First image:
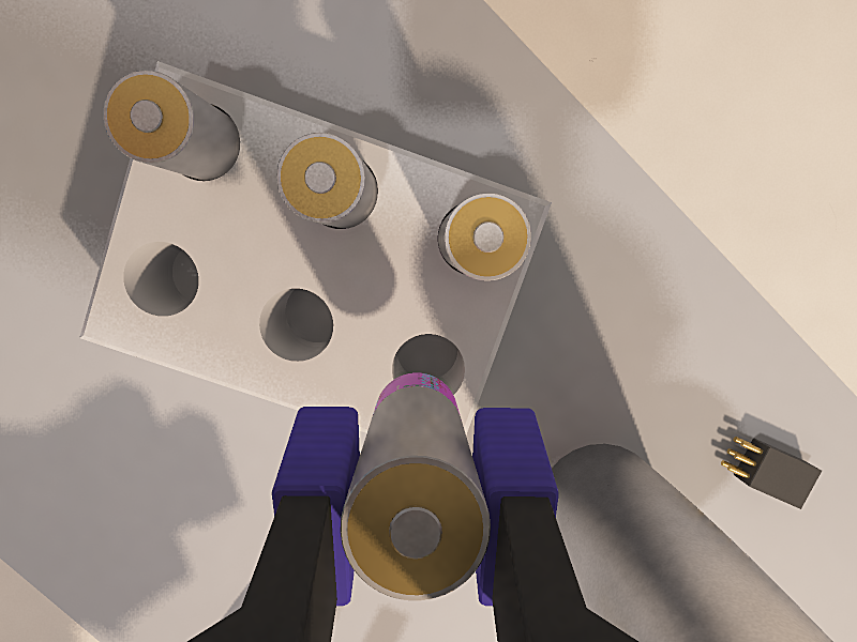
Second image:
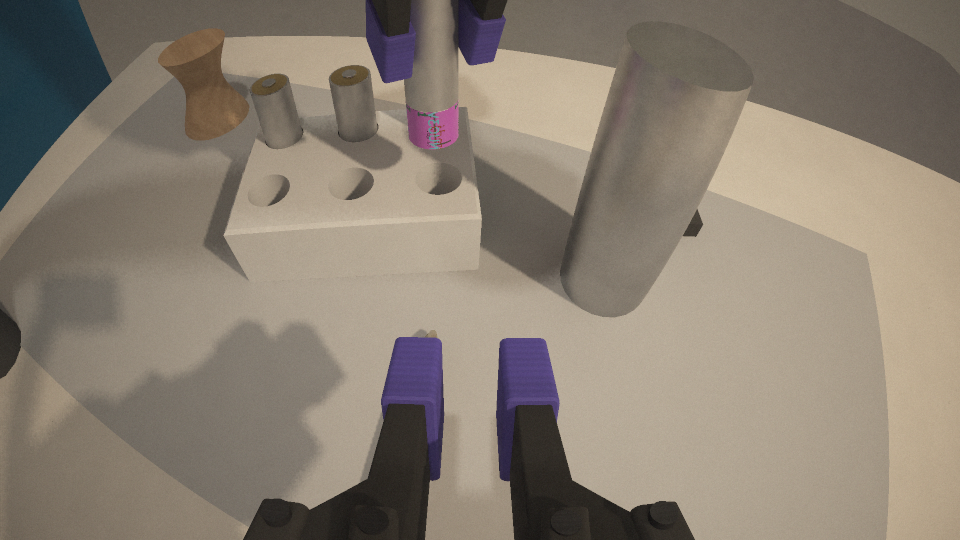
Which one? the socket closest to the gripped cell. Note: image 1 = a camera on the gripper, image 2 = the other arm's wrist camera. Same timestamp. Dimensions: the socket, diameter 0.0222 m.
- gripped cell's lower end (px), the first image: [416, 413]
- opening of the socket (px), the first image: [428, 369]
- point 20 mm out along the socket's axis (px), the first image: [429, 385]
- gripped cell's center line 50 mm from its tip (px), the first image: [416, 480]
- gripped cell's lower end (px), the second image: [433, 135]
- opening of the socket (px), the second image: [438, 178]
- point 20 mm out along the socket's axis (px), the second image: [437, 145]
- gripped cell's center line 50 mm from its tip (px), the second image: [429, 25]
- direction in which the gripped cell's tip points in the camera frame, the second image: [-0.02, 0.61, 0.79]
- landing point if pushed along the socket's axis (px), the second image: [435, 186]
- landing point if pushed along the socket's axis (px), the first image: [417, 385]

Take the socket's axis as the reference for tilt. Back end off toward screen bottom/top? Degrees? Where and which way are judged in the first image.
Toward screen top, 3°

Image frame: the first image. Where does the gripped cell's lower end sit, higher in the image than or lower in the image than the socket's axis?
lower

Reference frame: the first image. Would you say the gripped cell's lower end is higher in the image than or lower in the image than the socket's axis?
lower

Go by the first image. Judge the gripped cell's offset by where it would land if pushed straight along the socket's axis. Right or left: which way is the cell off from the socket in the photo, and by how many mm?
Left, 3.4 mm

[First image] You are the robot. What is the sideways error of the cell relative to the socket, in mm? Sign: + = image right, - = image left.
-3.4 mm

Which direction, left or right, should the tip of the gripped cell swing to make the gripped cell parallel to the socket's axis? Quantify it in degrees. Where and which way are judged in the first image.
0°
